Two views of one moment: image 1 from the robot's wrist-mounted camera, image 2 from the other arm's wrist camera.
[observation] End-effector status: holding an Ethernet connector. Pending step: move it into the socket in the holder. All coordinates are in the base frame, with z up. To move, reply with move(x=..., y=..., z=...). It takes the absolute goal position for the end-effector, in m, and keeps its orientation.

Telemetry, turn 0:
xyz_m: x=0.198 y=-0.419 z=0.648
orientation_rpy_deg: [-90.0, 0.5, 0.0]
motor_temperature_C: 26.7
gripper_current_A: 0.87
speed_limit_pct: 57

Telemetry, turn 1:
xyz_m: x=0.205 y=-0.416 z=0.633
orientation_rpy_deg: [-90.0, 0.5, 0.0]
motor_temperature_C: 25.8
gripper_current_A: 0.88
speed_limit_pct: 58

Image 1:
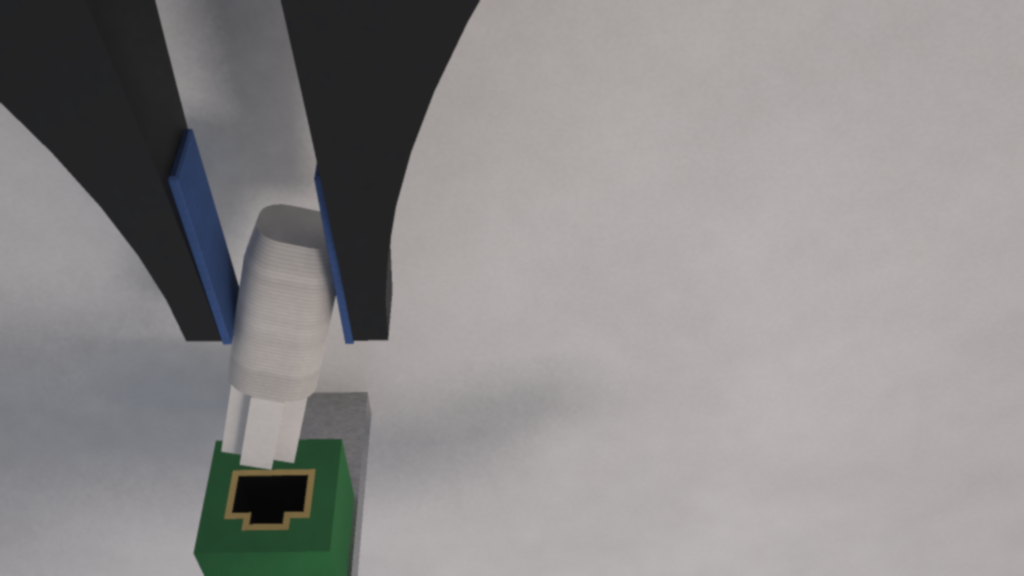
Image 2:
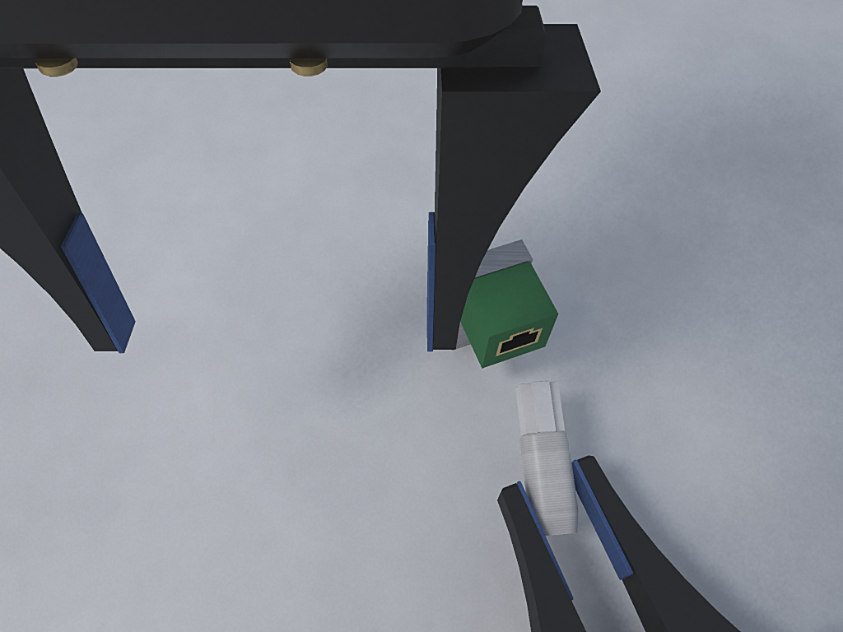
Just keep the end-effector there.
move(x=0.205, y=-0.416, z=0.633)
